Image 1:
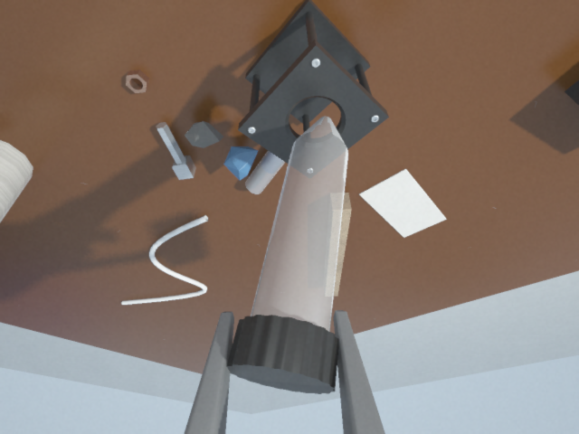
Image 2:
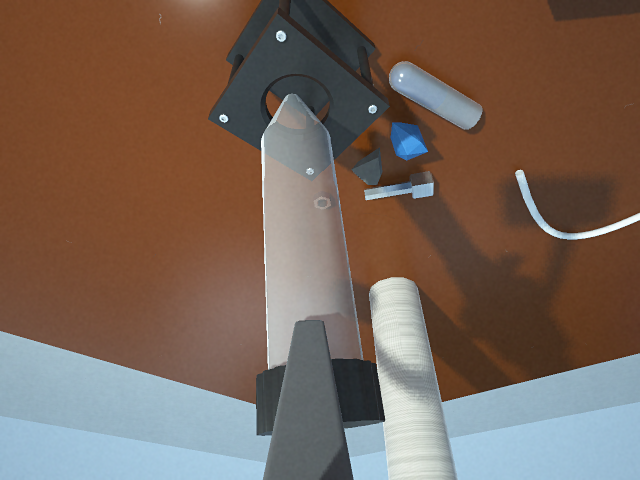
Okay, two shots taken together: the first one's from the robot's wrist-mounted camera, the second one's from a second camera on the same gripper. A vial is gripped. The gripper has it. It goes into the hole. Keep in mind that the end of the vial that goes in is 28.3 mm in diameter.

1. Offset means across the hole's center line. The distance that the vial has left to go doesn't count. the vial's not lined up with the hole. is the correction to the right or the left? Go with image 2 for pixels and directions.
to the right
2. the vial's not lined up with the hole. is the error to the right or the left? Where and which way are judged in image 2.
to the left
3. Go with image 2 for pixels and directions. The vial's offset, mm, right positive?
-2.6 mm
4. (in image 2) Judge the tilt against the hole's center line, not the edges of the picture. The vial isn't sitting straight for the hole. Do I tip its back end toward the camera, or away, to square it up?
Toward
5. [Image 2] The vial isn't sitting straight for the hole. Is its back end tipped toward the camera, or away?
Away
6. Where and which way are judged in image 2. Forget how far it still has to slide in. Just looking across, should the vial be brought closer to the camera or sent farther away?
farther away
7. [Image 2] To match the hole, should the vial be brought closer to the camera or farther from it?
Farther
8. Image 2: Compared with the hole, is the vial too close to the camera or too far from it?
Too close
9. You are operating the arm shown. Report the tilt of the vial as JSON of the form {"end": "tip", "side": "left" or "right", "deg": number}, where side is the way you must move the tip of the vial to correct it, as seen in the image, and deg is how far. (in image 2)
{"end": "tip", "side": "right", "deg": 6}
